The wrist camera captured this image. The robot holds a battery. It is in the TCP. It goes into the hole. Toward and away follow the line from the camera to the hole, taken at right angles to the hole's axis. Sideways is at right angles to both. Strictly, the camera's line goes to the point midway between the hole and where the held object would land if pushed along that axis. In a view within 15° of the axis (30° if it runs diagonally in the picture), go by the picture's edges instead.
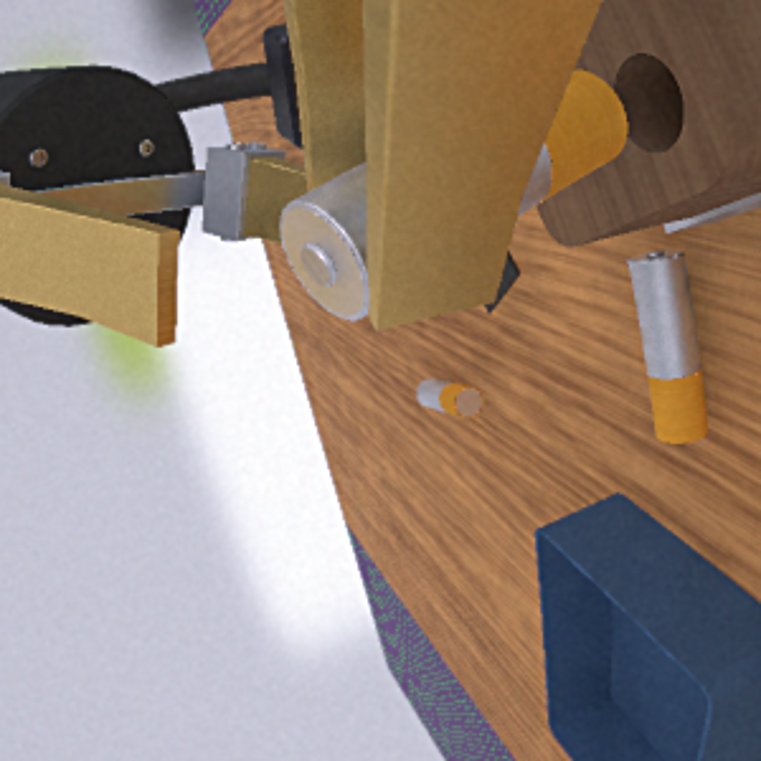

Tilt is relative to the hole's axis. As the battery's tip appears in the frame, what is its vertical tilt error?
Tip tilted up

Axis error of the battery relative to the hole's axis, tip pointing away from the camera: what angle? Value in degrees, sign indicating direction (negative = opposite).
16

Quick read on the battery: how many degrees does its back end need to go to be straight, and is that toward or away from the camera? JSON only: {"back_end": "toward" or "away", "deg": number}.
{"back_end": "away", "deg": 16}

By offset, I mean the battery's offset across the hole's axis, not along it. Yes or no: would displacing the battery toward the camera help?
No

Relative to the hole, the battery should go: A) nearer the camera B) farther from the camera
B

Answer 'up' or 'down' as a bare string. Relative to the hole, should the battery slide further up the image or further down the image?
up

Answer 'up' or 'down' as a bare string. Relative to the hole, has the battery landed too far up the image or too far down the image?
down

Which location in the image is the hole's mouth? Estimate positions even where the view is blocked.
(647, 103)

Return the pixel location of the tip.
(584, 116)

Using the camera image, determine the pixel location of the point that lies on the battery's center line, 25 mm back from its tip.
(509, 155)

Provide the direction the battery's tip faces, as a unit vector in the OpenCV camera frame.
[0.72, -0.61, 0.32]

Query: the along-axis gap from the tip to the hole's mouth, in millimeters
19

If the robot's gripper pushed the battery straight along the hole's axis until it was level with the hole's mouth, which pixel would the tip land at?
(652, 107)

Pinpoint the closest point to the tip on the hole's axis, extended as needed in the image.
(579, 112)
